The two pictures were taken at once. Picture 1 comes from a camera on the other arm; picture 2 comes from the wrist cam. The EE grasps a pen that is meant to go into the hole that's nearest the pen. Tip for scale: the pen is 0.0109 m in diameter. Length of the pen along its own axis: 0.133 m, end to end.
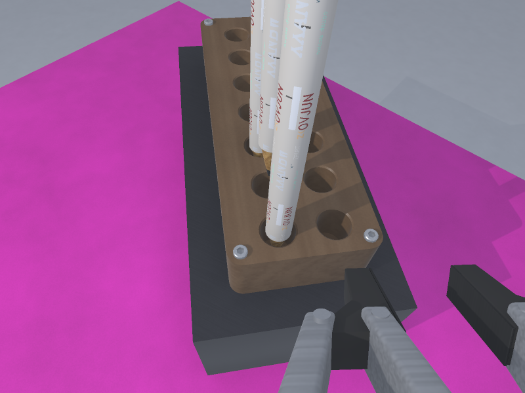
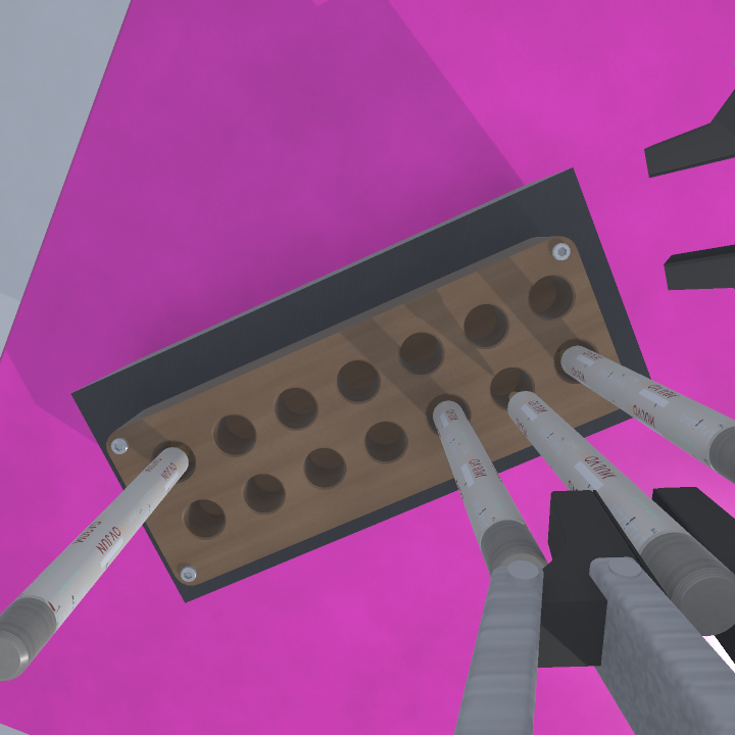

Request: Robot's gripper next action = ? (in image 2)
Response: It's lined up and straight, so push it straight in.
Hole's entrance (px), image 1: (268, 184)
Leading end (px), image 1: (269, 175)
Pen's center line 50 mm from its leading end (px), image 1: (276, 82)
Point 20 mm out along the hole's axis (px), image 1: (271, 154)
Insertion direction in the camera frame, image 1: [-0.04, 0.58, 0.81]
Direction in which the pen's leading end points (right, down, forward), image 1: [-0.04, 0.58, 0.81]
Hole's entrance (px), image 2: (511, 388)
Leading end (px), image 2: (510, 392)
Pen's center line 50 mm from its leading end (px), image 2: (550, 435)
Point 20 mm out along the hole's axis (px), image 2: (525, 402)
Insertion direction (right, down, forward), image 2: [0.00, -0.19, 0.98]
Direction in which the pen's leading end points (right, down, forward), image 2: [0.00, -0.19, 0.98]
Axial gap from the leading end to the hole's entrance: 4.6 mm
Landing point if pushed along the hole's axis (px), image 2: (507, 389)
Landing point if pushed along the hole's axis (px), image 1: (268, 181)
